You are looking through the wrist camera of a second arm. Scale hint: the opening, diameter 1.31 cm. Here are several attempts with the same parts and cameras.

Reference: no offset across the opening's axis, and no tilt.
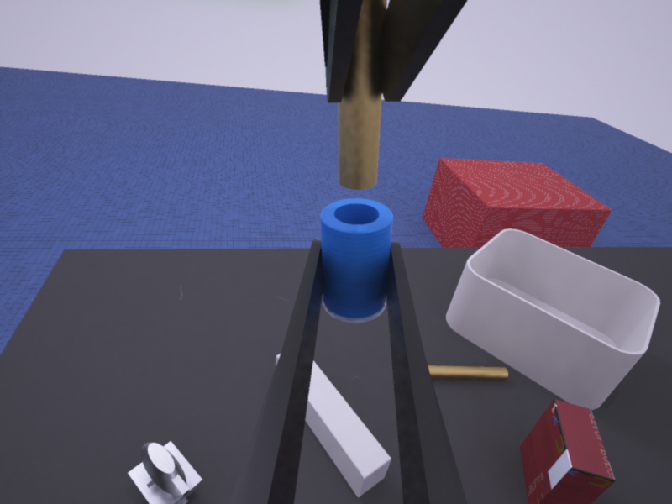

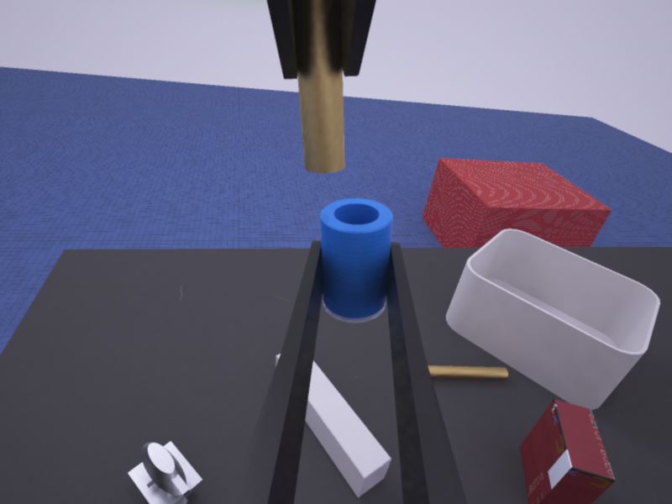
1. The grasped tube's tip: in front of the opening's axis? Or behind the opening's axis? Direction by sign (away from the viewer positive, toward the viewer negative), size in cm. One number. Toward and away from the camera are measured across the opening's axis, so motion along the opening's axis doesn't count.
-0.22

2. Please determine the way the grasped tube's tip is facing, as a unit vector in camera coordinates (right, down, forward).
[0.03, 0.86, 0.50]

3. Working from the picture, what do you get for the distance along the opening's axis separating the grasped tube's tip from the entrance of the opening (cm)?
1.51

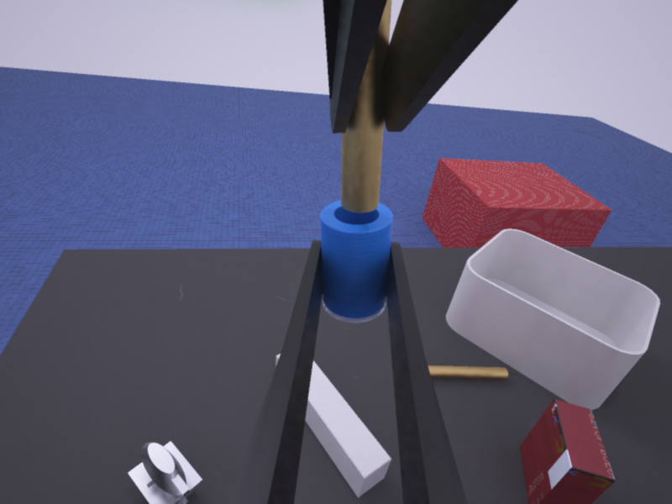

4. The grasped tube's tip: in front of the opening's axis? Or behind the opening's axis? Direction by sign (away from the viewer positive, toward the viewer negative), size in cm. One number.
0.01

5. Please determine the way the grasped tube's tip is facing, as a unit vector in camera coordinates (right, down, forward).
[0.00, 0.84, 0.55]

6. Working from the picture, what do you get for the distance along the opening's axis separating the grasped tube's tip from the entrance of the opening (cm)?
0.31
